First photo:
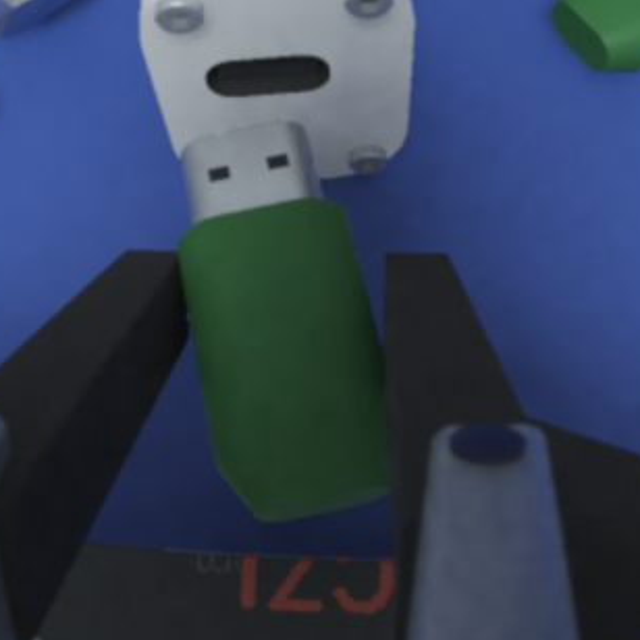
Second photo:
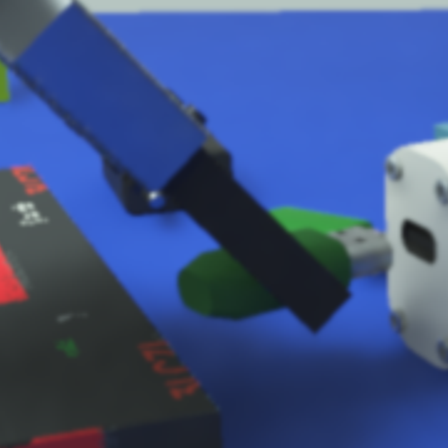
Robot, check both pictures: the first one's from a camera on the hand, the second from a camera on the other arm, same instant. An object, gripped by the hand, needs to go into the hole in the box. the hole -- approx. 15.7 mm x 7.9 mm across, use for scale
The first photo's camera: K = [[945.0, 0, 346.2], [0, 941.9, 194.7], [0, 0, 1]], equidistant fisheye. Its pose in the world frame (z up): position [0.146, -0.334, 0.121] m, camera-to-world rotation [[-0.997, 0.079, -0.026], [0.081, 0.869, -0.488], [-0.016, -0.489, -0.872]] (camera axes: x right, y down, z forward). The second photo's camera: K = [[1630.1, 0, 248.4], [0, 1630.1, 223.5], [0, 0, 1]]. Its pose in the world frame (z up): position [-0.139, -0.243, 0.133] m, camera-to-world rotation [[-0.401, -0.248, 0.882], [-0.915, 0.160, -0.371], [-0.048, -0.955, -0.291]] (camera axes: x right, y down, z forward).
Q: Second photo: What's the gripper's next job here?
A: Swing the object's rear end 3° up in the image and 8° farther from the camera, pivoting on its tip. Move the object 3.4 mm closer to the camera. Then push it straight in.
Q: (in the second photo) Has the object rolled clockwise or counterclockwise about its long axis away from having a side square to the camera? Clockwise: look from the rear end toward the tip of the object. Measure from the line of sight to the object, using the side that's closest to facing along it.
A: Clockwise
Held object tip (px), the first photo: [243, 145]
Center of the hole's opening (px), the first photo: [267, 76]
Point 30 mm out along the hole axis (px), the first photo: [278, 298]
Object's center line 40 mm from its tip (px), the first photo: [314, 468]
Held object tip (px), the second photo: [372, 248]
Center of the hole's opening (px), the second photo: [418, 241]
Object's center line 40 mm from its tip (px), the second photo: [211, 288]
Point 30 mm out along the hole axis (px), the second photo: [290, 265]
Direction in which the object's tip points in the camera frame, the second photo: [0.85, -0.19, 0.50]
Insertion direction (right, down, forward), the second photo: [0.91, -0.16, 0.37]
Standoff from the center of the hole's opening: 9.3 mm
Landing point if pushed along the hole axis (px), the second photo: [411, 241]
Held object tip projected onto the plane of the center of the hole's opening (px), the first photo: [242, 82]
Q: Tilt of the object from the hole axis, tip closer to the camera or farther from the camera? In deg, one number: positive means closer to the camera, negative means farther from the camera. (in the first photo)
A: -1
